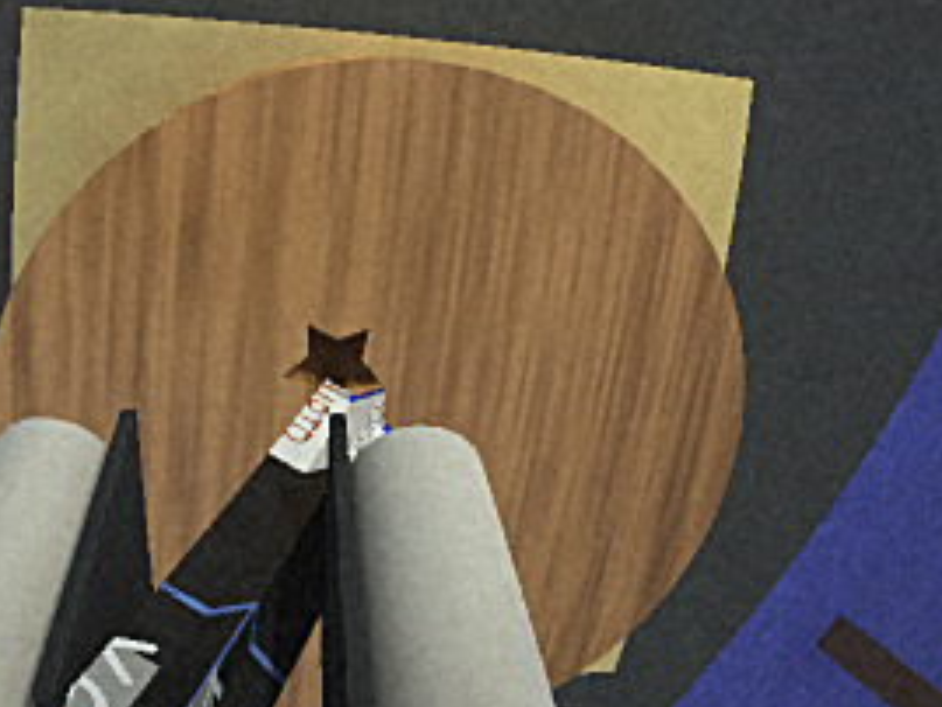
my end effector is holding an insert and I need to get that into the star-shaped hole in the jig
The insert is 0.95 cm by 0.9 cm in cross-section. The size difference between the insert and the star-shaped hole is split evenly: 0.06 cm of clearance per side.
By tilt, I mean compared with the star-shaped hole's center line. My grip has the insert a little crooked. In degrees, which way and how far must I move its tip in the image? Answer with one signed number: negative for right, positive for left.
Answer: 17°
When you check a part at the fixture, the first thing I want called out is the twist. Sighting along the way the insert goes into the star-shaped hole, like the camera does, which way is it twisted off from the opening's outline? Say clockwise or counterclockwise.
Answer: counterclockwise
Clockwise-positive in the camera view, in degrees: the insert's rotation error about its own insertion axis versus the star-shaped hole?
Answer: -5°
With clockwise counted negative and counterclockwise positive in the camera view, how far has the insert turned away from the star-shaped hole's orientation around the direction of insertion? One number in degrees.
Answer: +5°
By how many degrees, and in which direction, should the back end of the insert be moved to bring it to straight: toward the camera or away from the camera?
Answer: 5°, away from the camera
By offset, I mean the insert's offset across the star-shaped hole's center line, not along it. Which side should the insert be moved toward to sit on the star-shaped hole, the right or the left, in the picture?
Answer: left
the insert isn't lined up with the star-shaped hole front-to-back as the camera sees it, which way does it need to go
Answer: back, away from the camera
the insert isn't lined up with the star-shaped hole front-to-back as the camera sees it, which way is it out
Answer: forward, toward the camera
